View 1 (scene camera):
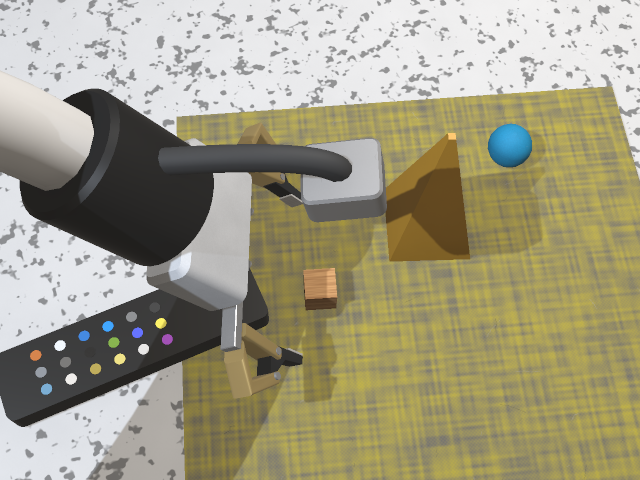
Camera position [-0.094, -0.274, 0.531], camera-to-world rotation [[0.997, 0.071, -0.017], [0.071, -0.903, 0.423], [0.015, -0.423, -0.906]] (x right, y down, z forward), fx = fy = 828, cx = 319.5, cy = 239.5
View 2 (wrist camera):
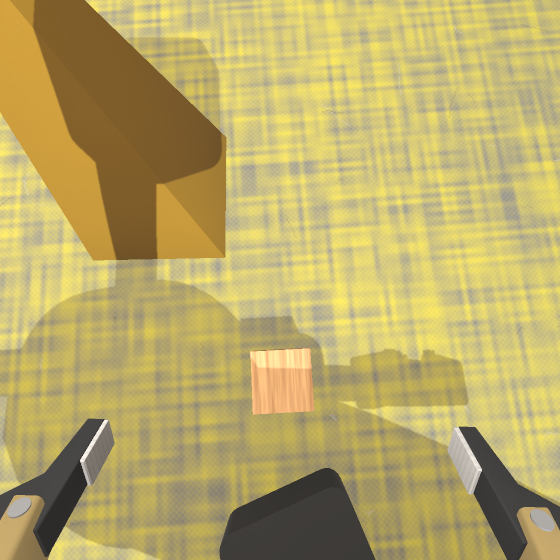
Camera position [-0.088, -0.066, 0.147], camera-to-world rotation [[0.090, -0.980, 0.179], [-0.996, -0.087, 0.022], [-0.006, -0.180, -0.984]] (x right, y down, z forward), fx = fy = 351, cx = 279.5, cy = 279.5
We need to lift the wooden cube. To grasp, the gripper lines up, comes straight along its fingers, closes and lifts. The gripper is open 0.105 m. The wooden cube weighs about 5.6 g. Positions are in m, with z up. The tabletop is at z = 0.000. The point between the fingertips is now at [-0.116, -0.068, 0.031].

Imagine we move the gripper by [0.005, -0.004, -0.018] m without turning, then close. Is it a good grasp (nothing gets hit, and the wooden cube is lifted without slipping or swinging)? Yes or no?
Yes

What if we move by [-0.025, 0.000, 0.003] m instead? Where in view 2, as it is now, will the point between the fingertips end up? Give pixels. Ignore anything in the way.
[272, 529]

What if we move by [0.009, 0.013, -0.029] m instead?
[251, 389]

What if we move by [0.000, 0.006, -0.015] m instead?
[264, 422]

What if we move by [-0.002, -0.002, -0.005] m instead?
[287, 439]

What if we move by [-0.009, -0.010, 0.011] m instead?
[314, 485]

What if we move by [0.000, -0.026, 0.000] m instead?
[364, 443]
